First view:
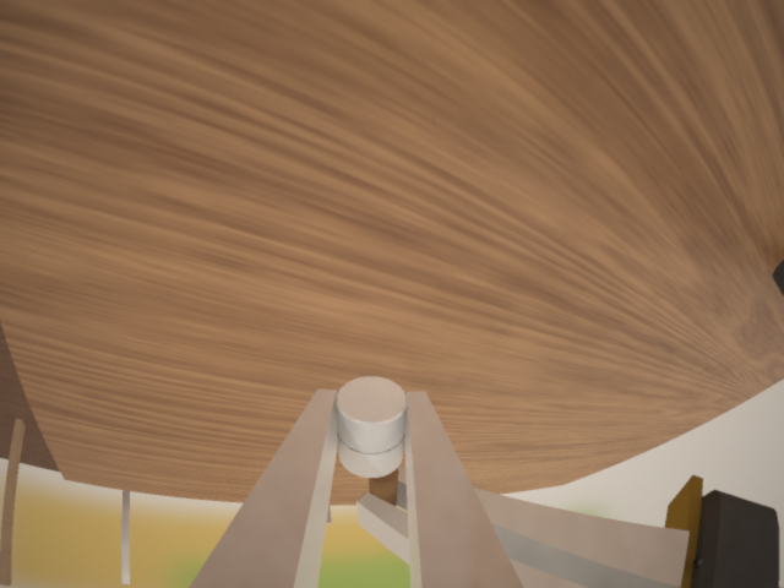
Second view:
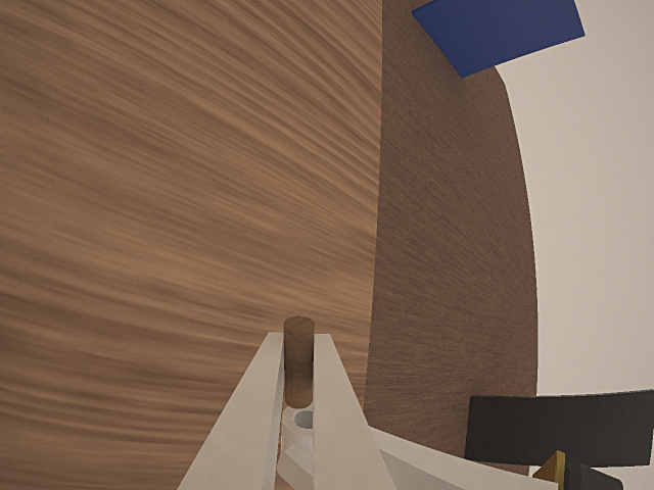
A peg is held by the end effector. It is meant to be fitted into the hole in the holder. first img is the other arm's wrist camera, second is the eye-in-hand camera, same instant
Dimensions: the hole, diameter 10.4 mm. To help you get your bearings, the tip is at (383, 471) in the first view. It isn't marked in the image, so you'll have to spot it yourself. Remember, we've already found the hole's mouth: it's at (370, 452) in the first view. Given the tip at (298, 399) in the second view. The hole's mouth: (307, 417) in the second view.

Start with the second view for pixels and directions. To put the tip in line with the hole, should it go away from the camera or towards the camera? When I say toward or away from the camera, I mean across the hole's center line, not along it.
Away
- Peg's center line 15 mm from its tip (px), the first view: (383, 494)
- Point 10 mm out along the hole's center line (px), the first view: (370, 471)
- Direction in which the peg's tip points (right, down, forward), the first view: [0.02, -0.85, -0.53]
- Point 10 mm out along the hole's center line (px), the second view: (309, 400)
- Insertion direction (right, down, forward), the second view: [-0.10, 0.95, 0.31]
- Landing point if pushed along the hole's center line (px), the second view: (297, 421)
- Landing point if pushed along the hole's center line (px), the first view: (384, 448)
